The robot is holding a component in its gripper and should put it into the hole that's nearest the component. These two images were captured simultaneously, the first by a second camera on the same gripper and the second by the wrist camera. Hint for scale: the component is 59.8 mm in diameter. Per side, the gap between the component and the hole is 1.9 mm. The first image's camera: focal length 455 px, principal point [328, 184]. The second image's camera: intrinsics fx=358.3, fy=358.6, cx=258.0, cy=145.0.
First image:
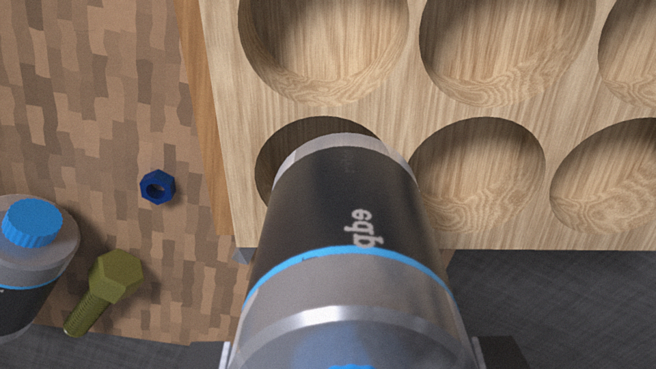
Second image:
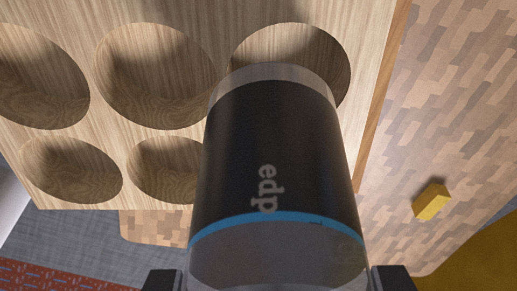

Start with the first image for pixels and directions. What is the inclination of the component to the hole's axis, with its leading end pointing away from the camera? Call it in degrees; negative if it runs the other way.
6
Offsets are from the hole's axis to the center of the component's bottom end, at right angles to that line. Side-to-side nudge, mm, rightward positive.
-9 mm
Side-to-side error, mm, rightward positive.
9 mm
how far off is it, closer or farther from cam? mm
closer, 4 mm
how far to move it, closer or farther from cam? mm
farther, 4 mm
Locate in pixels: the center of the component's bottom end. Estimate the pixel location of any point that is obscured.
[344, 198]
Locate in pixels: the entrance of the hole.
[324, 179]
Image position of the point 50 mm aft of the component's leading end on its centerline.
[347, 277]
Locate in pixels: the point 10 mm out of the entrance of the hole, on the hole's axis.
[323, 191]
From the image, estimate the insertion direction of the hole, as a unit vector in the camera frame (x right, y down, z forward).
[0.01, -0.56, 0.83]
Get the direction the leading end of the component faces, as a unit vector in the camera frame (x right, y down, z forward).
[0.01, -0.48, 0.88]
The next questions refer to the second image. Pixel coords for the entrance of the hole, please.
[287, 82]
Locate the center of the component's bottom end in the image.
[271, 111]
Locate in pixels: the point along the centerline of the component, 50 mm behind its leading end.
[273, 199]
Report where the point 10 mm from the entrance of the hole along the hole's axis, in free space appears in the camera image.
[289, 93]
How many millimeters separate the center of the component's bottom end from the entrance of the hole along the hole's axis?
20 mm
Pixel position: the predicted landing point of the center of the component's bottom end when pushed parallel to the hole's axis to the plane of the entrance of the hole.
[270, 89]
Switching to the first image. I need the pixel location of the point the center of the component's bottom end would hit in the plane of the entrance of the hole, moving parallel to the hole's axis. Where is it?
[343, 172]
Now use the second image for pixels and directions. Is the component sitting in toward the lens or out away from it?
out
